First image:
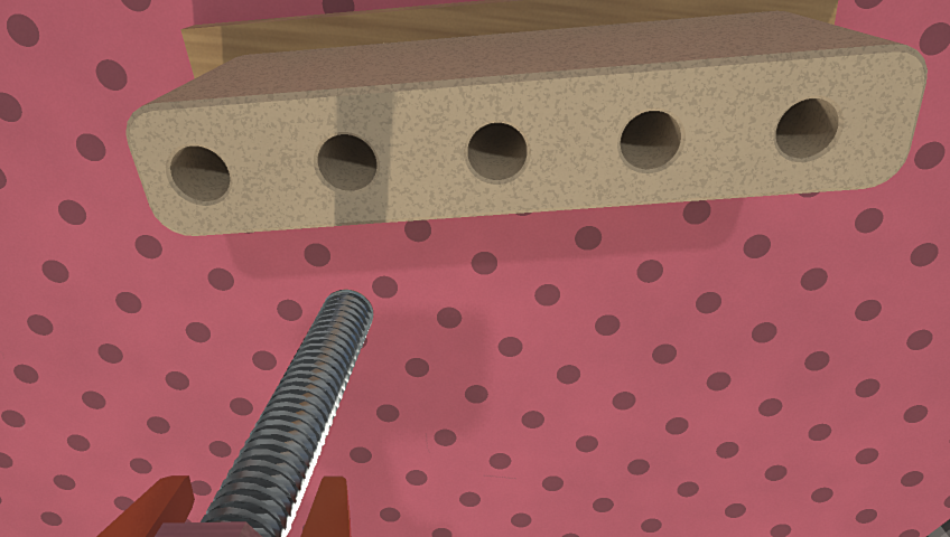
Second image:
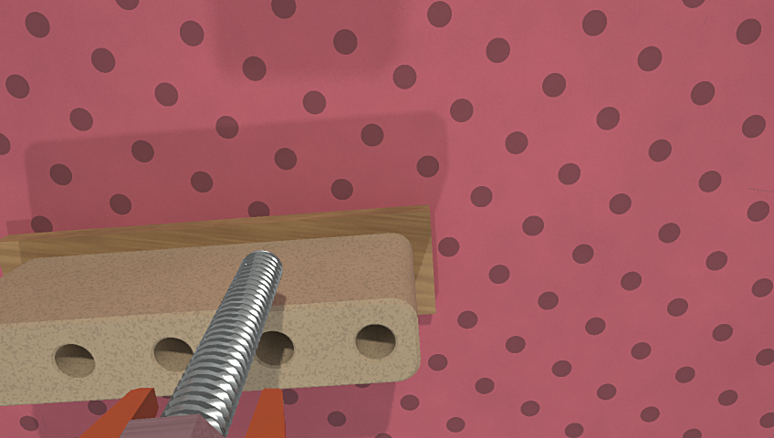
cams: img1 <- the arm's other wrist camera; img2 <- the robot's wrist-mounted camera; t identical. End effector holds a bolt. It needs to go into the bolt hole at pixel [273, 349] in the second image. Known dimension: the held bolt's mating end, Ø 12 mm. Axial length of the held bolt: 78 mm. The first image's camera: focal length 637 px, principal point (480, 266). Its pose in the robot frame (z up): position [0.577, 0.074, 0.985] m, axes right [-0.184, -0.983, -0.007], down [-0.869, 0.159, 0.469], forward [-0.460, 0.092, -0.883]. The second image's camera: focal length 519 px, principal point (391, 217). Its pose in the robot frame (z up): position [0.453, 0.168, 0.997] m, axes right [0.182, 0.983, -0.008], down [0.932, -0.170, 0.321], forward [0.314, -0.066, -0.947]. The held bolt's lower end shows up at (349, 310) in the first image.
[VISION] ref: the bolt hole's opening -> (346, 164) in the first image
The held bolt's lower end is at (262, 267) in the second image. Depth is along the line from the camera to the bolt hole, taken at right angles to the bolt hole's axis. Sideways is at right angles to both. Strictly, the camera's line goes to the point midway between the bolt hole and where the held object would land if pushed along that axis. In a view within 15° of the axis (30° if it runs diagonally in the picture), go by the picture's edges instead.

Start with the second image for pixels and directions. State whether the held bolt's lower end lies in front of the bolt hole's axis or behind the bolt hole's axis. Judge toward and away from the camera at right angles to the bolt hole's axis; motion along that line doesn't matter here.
in front
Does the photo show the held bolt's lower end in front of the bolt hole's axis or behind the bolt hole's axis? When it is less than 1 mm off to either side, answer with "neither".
in front
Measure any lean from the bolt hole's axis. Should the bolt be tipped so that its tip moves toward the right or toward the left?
Its tip should move toward the right.
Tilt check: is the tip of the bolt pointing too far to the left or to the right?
left
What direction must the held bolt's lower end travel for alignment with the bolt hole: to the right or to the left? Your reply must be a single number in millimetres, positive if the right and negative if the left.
13.4
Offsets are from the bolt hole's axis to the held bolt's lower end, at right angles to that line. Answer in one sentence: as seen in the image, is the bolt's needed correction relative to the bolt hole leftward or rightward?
Its needed correction is rightward.
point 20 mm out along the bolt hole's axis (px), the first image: (326, 198)
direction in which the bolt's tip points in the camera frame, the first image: [0.05, -0.43, 0.90]
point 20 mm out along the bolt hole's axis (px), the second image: (257, 389)
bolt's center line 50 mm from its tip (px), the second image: (213, 381)
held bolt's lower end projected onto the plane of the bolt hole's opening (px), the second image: (269, 256)
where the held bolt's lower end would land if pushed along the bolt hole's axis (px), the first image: (355, 292)
